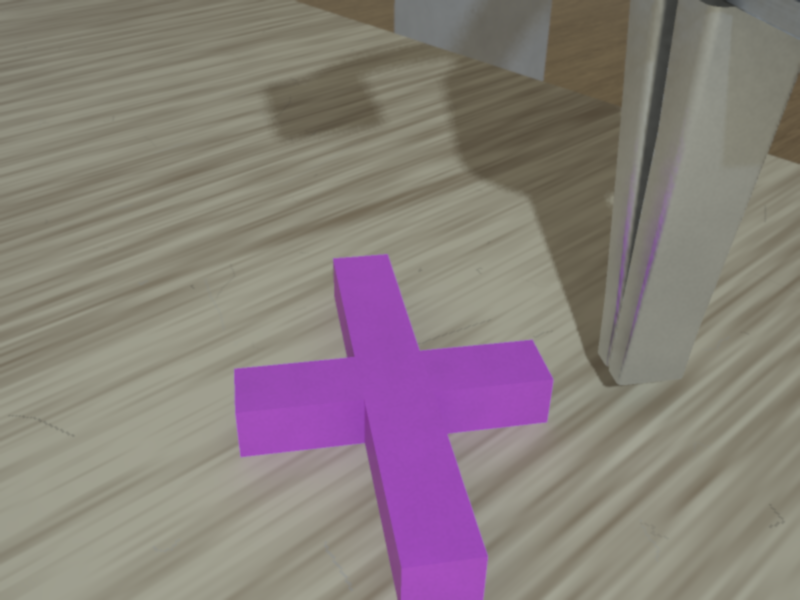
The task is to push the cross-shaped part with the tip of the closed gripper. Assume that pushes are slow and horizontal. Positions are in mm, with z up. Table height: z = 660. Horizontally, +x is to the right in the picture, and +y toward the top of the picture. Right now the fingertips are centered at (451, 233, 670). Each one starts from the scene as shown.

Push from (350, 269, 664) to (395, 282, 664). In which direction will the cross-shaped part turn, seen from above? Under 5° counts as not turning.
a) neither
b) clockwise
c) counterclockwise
b

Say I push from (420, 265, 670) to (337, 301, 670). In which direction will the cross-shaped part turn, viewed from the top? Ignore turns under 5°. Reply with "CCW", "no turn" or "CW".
CCW

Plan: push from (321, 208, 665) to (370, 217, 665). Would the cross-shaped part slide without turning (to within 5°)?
Yes.

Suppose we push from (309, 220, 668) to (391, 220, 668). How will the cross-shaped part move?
It slides along with almost no turn.

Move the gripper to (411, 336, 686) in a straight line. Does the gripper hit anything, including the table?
No

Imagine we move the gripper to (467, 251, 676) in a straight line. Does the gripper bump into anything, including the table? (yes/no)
no

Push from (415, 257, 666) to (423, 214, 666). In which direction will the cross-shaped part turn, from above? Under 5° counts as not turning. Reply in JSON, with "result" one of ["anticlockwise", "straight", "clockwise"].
{"result": "clockwise"}

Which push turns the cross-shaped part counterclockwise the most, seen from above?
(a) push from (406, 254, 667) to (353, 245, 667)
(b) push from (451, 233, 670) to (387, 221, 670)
(a)

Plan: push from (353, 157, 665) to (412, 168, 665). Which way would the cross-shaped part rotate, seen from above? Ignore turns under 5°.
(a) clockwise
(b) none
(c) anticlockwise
c

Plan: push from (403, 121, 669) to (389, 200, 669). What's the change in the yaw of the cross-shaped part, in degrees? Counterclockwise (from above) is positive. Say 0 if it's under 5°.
0

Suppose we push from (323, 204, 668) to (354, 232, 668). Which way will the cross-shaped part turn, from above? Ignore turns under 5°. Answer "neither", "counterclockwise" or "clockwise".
clockwise

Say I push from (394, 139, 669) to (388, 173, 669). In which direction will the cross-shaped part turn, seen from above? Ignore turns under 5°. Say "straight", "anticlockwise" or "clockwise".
straight
